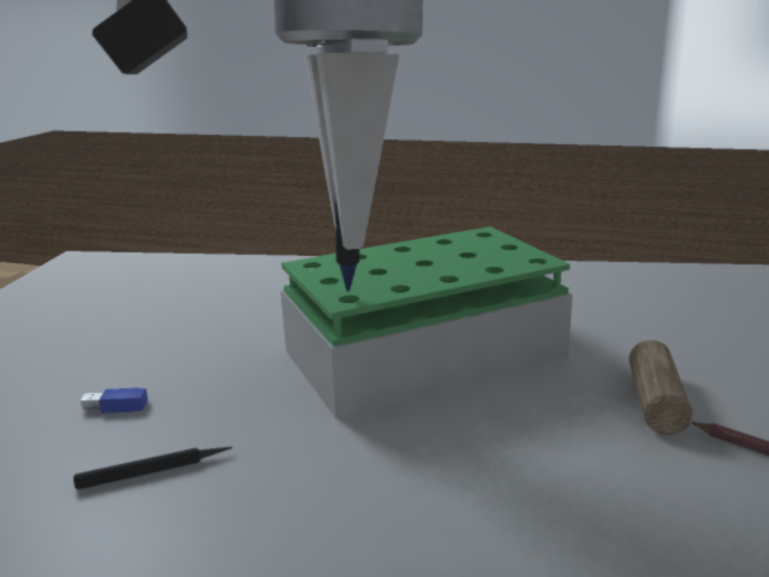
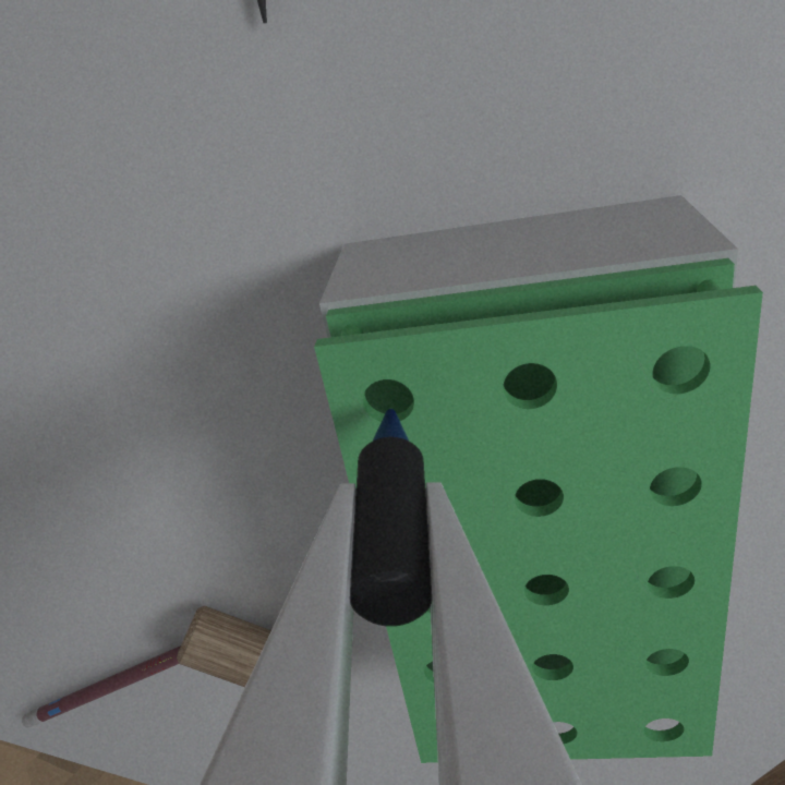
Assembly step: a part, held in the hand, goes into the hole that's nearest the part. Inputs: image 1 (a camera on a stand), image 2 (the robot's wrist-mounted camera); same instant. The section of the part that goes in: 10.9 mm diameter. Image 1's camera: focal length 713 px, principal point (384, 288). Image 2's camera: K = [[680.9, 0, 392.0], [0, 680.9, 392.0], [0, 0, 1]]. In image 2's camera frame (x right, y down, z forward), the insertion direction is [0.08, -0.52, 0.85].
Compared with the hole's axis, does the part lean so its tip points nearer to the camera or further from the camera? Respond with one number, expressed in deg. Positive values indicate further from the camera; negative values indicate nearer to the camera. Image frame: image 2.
-3

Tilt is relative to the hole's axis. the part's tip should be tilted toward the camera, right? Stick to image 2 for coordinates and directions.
no

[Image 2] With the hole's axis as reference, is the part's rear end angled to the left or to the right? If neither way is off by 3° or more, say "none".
Right

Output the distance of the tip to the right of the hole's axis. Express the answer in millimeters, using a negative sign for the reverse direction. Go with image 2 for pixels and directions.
0.9

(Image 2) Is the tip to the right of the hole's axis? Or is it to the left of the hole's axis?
Right
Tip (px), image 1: (348, 290)
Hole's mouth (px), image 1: (349, 299)
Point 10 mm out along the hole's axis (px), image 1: (348, 283)
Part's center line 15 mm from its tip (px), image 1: (348, 265)
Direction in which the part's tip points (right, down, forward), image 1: [-0.01, 0.96, 0.28]
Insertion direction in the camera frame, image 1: [0.03, 0.93, 0.37]
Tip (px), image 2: (390, 412)
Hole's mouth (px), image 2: (388, 401)
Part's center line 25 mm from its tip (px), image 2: (390, 486)
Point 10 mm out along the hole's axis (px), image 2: (384, 425)
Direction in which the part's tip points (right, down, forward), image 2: [0.00, -0.57, 0.82]
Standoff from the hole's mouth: 4.8 mm
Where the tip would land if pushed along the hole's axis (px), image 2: (392, 401)
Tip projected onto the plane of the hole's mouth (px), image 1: (348, 298)

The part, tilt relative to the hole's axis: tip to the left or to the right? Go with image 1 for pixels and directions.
Left

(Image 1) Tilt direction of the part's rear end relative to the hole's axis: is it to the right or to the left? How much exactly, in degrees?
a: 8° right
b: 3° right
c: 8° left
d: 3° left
b
